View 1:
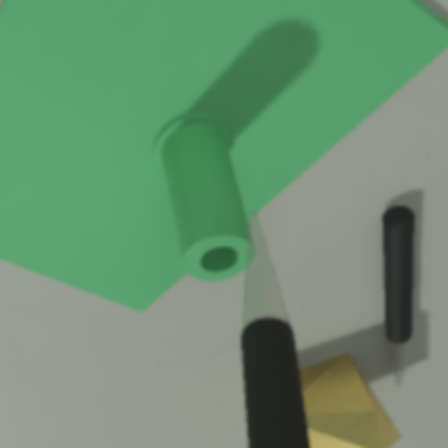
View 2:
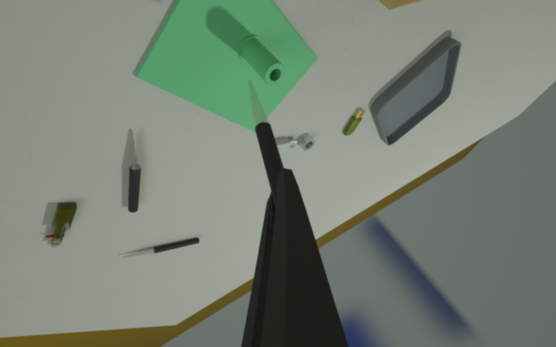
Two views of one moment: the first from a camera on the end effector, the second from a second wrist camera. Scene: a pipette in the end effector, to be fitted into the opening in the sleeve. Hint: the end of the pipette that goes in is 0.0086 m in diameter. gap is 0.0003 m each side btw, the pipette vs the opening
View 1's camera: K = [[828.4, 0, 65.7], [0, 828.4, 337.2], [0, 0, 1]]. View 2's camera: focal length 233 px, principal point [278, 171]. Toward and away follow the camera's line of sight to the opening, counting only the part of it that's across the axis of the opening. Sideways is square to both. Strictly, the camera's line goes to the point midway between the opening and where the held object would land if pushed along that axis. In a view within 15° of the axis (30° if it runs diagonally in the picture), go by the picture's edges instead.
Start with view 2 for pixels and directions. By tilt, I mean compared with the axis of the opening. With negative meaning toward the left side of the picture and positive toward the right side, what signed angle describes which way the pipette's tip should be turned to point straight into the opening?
-16°
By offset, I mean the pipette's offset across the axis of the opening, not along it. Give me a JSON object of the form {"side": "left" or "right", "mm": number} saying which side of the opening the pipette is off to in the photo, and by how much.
{"side": "left", "mm": 15.1}
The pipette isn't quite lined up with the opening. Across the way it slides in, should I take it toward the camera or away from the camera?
away
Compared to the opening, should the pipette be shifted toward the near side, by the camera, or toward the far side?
Toward the far side, 19.4 mm.
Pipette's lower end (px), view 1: [253, 213]
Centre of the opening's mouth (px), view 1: [219, 259]
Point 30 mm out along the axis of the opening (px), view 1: [243, 364]
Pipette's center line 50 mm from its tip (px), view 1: [272, 385]
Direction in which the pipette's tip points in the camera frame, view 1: [0.11, -0.67, 0.74]
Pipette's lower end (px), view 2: [249, 81]
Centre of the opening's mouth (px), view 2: [275, 75]
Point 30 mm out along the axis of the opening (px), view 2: [297, 98]
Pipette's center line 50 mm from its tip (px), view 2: [267, 144]
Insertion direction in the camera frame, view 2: [-0.48, -0.72, 0.50]
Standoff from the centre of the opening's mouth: 9.0 mm
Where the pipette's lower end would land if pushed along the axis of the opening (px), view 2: [243, 73]
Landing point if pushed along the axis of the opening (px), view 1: [245, 182]
